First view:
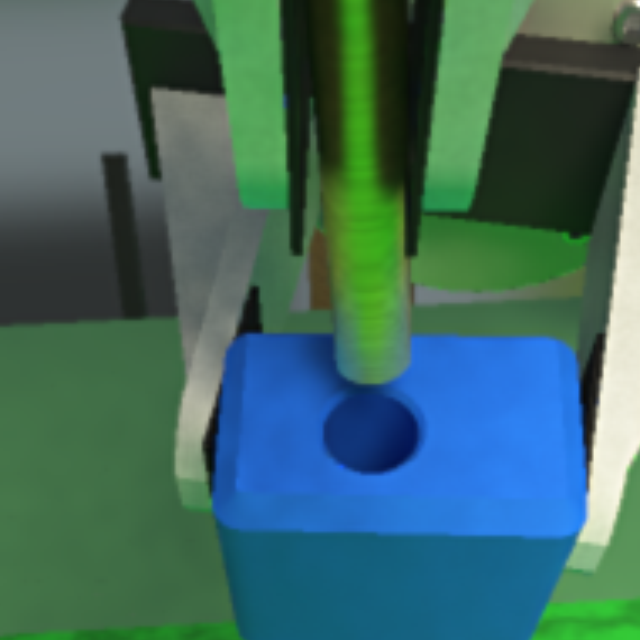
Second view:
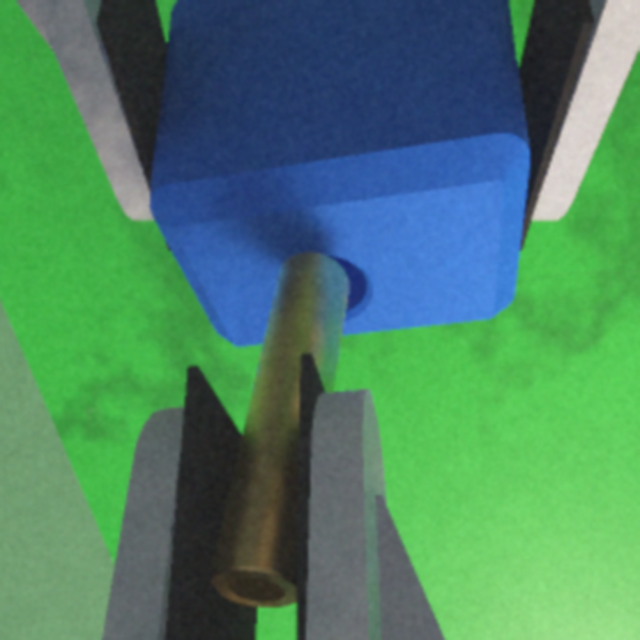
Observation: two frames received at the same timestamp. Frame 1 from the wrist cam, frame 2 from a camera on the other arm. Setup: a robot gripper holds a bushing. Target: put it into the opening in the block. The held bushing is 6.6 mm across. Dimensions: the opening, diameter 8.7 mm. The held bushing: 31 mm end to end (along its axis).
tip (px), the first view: (373, 358)
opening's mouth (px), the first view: (371, 428)
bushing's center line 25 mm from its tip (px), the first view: (358, 46)
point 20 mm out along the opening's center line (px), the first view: (383, 248)
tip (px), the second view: (313, 283)
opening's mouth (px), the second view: (324, 292)
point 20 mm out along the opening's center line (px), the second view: (323, 471)
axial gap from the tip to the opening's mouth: 0.32 cm
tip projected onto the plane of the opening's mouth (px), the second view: (313, 255)
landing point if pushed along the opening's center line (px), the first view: (371, 383)

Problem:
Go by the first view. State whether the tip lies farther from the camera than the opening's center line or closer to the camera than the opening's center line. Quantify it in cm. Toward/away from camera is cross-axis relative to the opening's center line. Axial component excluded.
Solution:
farther, 0.50 cm

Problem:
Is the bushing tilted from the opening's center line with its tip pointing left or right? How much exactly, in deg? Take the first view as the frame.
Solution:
right, 5 degrees

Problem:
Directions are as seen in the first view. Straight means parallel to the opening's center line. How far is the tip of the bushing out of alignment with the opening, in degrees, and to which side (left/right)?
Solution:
5 degrees, right

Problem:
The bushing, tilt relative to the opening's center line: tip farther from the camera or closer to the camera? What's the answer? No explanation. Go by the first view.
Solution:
closer

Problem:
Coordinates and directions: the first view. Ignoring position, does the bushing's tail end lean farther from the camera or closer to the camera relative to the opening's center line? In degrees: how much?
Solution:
farther, 10 degrees

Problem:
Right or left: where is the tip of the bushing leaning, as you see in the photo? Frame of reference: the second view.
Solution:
right

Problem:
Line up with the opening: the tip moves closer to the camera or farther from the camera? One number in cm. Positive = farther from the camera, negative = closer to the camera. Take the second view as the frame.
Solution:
+0.49

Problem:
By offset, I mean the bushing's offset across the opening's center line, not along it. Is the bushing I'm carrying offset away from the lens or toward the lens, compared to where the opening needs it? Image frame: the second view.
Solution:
It's offset toward the lens.
